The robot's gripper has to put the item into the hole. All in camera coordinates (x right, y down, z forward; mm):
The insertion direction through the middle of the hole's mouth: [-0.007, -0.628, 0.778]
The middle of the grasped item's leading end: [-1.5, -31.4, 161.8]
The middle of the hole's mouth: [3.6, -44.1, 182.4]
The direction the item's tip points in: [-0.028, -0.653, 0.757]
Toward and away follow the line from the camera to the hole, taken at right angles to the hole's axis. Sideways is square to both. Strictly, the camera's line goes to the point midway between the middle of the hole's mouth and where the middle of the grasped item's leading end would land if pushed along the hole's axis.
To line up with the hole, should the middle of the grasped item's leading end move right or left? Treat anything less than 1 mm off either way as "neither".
right
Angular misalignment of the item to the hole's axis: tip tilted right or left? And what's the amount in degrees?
1° left
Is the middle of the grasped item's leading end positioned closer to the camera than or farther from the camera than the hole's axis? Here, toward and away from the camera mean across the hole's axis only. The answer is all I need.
closer
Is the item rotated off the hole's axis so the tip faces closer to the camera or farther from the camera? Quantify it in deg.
2° closer
